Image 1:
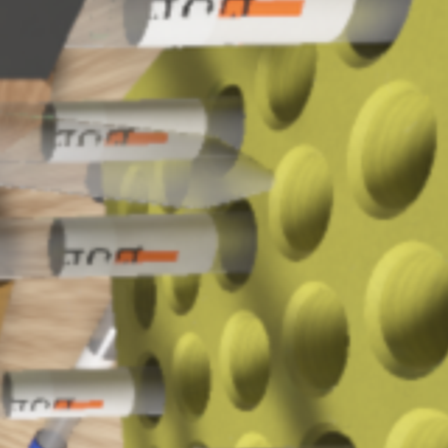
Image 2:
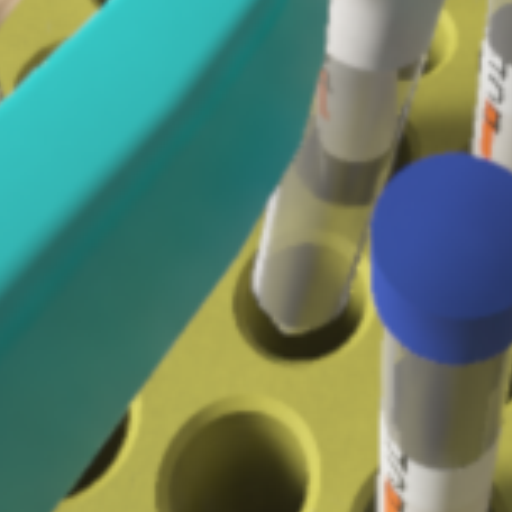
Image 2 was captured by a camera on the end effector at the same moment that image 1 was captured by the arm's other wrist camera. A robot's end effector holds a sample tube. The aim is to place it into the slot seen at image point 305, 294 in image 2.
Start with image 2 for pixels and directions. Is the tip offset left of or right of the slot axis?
Left

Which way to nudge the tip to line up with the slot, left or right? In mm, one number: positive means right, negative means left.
2

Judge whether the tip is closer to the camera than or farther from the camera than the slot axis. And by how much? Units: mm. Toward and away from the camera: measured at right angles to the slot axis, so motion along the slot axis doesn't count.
Closer, 6 mm

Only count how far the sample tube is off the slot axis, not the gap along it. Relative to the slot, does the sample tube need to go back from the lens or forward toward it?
Back from the lens, 6 mm.

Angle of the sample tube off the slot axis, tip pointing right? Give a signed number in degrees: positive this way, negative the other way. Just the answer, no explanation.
-10

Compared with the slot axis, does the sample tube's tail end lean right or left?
Right
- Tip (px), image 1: [271, 180]
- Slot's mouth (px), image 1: [298, 203]
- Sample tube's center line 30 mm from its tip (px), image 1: [29, 152]
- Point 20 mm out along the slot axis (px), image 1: [147, 207]
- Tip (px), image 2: [291, 322]
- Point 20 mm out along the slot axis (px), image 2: [297, 185]
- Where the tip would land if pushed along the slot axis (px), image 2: [294, 356]
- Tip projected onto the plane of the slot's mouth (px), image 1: [325, 179]

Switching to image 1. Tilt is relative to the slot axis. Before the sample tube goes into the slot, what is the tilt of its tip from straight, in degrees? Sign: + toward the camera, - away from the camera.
+5°

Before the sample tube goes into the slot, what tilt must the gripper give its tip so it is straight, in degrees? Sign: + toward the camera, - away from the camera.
-5°
